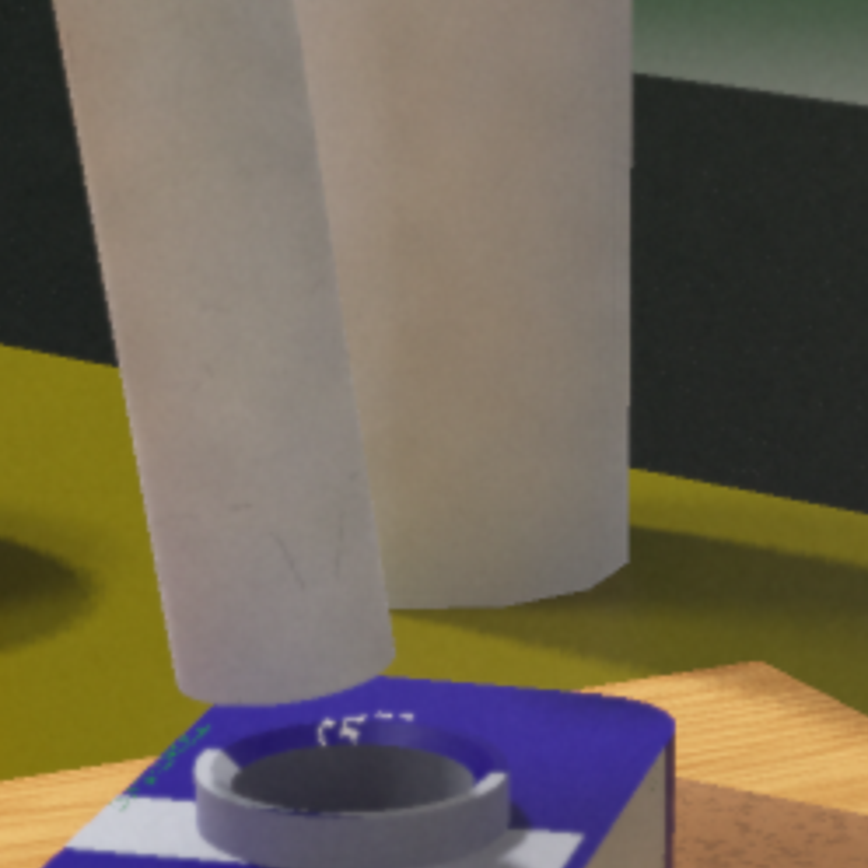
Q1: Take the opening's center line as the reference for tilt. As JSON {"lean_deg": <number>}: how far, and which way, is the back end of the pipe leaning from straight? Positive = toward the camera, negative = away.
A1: {"lean_deg": 1.6}

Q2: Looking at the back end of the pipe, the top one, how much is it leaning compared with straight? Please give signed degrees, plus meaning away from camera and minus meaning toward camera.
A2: -1.6°

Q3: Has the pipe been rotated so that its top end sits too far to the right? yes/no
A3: no

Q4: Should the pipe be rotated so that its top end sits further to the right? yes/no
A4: yes

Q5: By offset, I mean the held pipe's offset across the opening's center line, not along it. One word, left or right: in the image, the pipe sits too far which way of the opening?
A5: left
